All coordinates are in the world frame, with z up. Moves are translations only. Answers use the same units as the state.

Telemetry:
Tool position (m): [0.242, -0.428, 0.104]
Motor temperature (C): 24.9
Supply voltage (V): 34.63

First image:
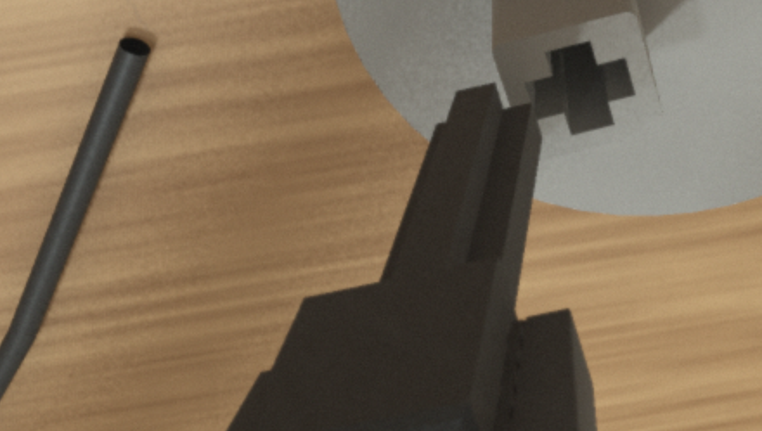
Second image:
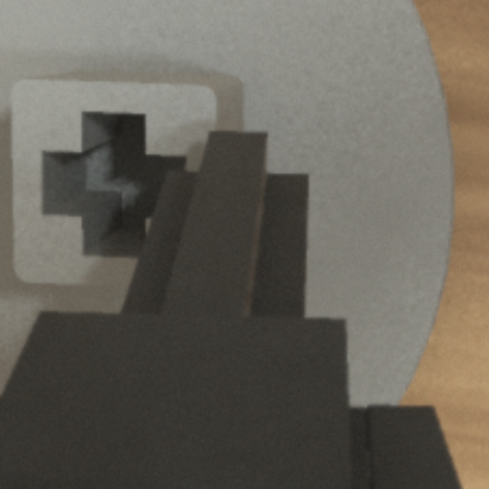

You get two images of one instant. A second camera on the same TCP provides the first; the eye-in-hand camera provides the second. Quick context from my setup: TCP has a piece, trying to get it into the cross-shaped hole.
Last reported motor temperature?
24.9 C
